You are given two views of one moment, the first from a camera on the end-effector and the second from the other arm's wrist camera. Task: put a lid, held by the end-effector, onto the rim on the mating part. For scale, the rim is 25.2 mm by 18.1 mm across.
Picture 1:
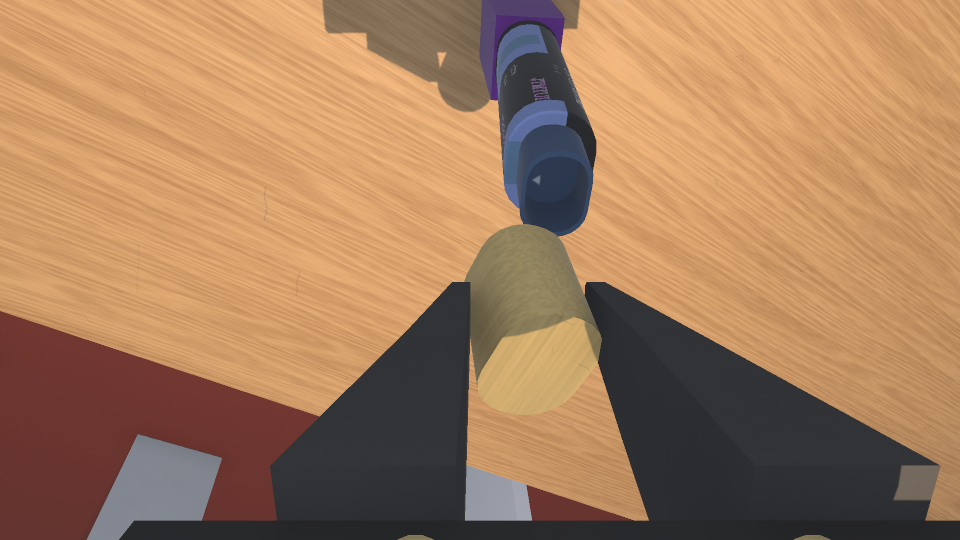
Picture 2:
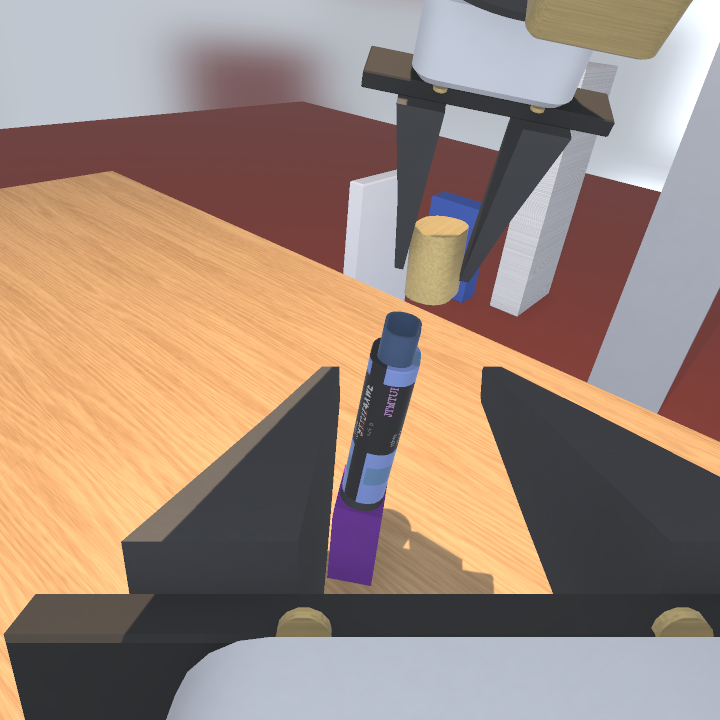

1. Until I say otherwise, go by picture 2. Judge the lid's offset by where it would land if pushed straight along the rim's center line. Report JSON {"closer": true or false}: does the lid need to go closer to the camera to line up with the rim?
{"closer": true}
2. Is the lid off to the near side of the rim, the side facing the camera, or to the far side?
far
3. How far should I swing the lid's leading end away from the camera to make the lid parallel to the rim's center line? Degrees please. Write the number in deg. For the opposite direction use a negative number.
0.0
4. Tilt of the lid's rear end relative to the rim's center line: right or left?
left
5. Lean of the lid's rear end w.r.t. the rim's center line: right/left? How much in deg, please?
6.5 degrees left
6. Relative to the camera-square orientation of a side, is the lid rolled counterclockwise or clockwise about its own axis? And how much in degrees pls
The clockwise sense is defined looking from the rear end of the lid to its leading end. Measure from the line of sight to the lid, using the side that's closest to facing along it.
21.5 degrees clockwise
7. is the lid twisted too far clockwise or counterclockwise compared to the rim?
clockwise
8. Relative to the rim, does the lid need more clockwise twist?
No.
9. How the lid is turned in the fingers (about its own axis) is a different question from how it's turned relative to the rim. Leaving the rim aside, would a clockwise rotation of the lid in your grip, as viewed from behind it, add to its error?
Yes
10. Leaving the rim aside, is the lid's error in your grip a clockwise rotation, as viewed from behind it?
Yes
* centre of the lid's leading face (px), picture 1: (514, 273)
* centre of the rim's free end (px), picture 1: (555, 196)
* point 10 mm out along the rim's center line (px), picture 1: (560, 215)
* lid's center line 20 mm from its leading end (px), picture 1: (527, 325)
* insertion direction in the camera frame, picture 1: [0.00, -0.59, 0.81]
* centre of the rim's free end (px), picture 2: (403, 324)
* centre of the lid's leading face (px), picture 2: (431, 291)
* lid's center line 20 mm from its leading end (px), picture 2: (436, 253)
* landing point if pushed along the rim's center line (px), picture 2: (425, 313)
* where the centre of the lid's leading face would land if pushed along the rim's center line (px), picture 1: (511, 245)
